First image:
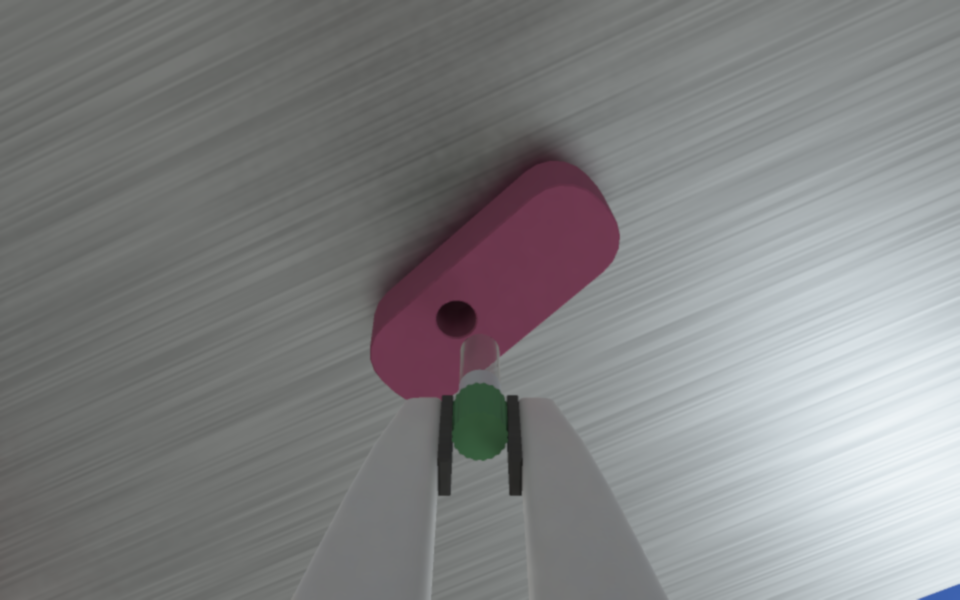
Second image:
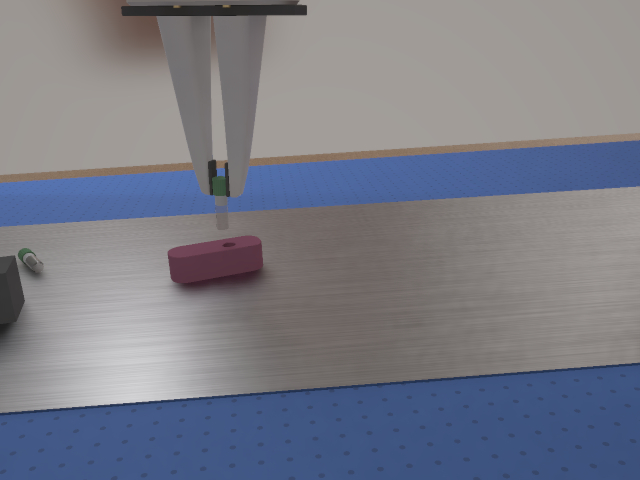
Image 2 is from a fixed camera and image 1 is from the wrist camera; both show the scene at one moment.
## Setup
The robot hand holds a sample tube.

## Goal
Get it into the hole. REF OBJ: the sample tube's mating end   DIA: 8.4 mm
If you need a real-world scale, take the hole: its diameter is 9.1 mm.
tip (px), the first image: [479, 349]
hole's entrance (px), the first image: [456, 319]
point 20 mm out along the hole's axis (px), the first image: [458, 359]
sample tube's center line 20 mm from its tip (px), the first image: [479, 394]
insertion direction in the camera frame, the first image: [-0.04, -0.40, 0.92]
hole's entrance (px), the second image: [228, 244]
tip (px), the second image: [222, 228]
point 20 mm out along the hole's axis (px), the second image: [226, 217]
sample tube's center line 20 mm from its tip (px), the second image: [221, 200]
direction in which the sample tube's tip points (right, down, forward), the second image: [0.00, 0.94, 0.34]
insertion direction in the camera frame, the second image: [0.04, 0.94, 0.33]
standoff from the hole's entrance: 10.7 mm
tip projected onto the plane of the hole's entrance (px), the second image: [224, 242]
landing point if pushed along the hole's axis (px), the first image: [477, 328]
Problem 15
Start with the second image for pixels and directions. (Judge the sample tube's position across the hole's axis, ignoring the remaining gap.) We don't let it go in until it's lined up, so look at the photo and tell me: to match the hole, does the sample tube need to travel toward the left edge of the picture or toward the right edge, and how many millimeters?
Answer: Toward the right edge, 3.0 mm
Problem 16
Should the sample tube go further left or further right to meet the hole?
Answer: right
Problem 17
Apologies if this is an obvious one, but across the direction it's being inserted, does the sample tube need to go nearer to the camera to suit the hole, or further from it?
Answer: nearer
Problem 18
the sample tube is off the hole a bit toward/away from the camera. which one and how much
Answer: away, 4.5 mm
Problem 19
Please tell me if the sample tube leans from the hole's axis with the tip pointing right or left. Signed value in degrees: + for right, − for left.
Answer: -2
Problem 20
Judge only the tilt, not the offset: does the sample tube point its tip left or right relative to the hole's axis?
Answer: left
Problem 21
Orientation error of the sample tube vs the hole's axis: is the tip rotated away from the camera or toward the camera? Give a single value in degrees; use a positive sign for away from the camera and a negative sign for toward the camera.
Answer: 1
